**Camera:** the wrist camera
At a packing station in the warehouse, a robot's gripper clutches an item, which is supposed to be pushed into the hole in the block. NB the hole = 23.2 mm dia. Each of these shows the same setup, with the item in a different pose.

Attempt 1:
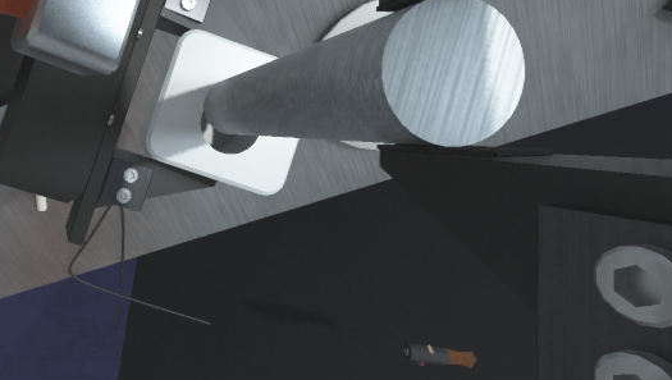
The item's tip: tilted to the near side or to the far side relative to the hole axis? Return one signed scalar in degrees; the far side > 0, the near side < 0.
0

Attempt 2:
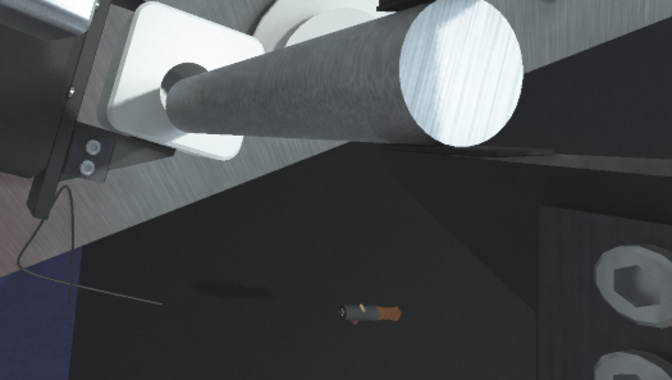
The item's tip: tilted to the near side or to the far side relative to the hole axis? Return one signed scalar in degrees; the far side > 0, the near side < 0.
0
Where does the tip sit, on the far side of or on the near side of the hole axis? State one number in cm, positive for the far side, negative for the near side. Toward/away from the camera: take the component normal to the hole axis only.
-0.2

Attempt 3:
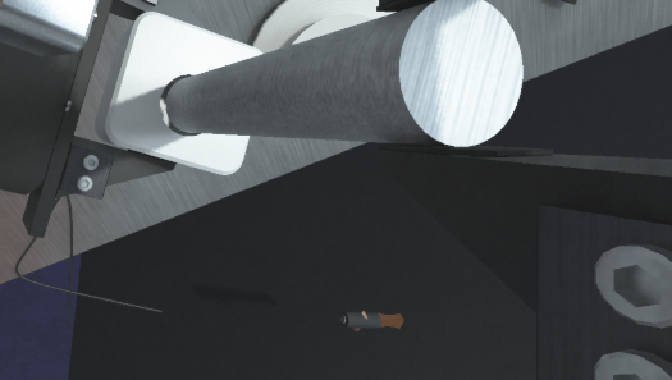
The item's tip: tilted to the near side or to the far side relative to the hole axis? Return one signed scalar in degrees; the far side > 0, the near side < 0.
0
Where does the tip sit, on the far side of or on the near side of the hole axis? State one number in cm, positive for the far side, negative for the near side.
0.0

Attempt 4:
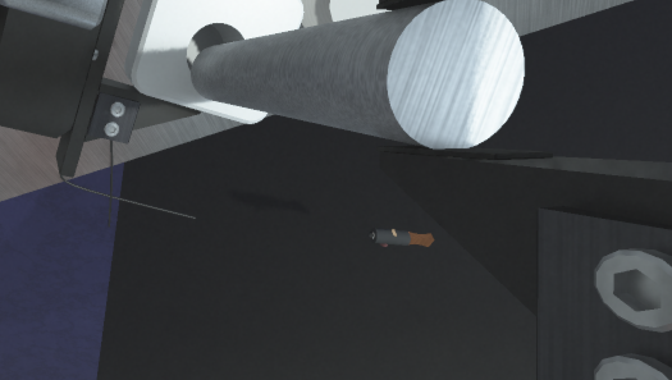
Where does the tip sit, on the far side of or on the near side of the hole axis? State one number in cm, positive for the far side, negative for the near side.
0.2

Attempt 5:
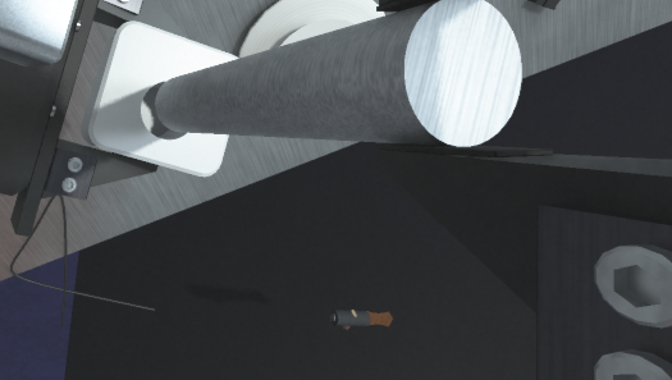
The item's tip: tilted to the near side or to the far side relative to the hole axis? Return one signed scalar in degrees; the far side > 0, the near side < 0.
-2
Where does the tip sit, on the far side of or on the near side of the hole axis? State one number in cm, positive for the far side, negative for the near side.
0.1

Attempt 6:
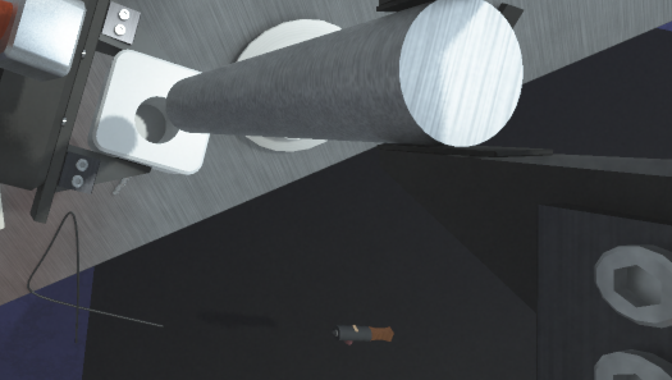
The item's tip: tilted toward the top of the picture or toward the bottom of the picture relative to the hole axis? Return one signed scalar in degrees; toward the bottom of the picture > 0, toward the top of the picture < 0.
-5
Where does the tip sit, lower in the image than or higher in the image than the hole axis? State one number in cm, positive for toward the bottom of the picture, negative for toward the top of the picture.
0.0

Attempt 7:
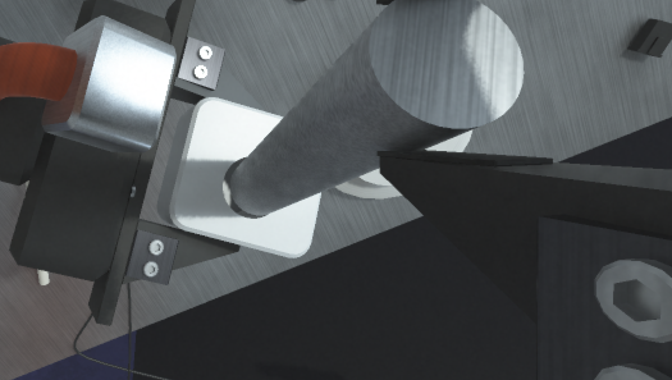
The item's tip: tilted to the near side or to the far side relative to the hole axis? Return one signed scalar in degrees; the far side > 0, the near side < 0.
7
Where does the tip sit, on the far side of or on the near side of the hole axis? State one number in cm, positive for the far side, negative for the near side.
0.0

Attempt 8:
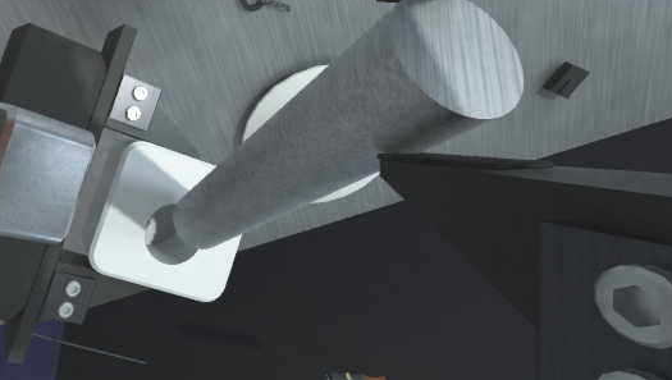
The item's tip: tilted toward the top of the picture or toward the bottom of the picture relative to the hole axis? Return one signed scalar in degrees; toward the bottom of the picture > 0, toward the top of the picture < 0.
23
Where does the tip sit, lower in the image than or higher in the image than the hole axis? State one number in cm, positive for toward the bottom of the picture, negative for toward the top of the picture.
-0.8
